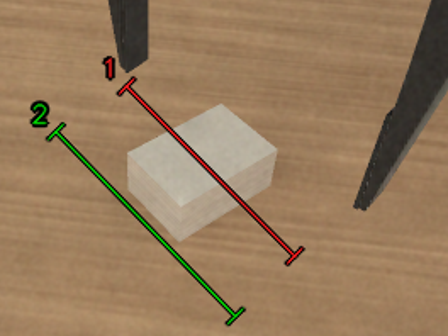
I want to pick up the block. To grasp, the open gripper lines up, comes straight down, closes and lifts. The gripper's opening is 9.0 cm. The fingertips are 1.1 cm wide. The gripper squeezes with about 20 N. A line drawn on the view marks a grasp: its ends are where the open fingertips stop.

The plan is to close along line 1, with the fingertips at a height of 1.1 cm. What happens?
It's held firmly, and lifts cleanly.
